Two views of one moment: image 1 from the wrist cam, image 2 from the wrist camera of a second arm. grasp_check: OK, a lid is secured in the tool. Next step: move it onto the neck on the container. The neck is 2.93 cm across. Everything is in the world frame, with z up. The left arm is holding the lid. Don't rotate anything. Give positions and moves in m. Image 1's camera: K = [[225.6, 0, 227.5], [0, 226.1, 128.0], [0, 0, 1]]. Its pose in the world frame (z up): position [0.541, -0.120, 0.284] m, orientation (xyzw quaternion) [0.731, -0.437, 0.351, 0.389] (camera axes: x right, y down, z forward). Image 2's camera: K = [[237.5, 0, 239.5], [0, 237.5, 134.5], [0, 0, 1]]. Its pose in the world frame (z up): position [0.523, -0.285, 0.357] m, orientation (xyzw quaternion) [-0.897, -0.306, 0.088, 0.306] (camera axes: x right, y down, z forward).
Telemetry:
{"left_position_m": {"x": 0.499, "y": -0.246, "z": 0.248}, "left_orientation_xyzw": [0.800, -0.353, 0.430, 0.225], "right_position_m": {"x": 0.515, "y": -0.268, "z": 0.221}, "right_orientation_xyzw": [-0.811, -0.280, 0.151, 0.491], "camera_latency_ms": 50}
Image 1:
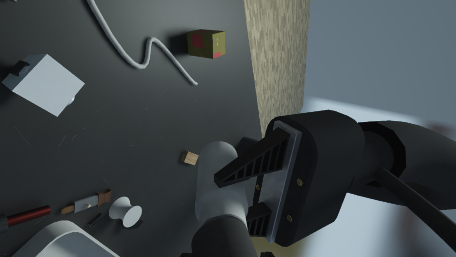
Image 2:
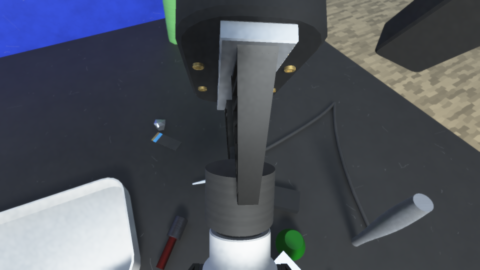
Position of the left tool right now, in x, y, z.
{"x": 0.499, "y": -0.246, "z": 0.248}
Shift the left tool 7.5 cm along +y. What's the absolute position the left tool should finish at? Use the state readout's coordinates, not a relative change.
{"x": 0.499, "y": -0.171, "z": 0.248}
